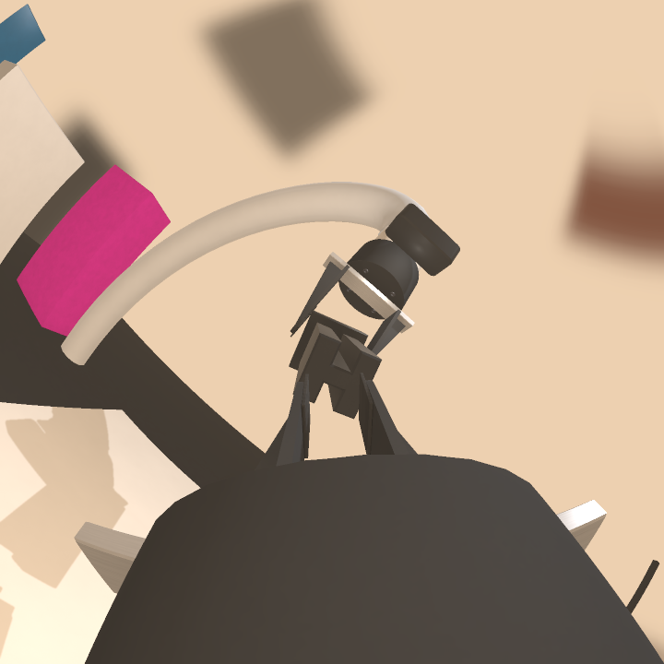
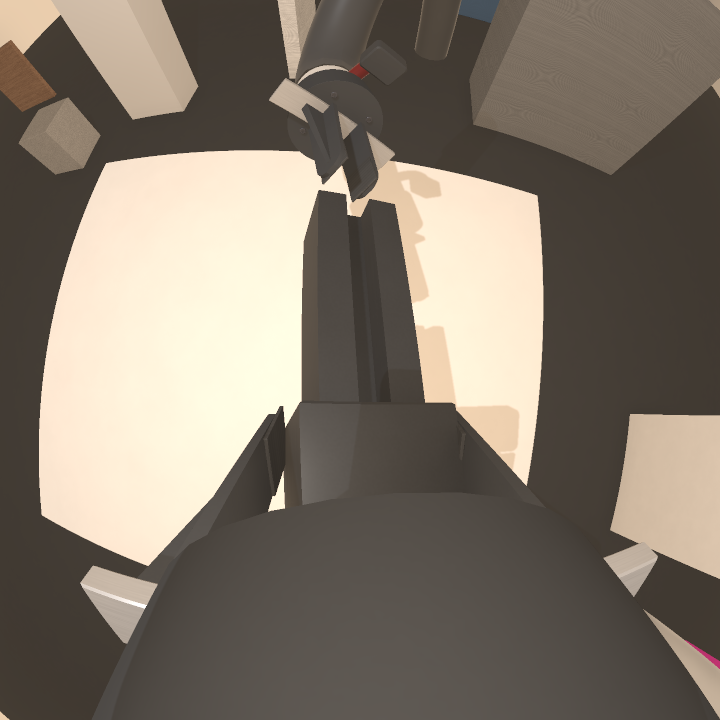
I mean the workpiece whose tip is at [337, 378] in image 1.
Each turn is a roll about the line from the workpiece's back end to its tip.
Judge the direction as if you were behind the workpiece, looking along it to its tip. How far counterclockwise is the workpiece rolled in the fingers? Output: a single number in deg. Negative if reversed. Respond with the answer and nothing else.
-17
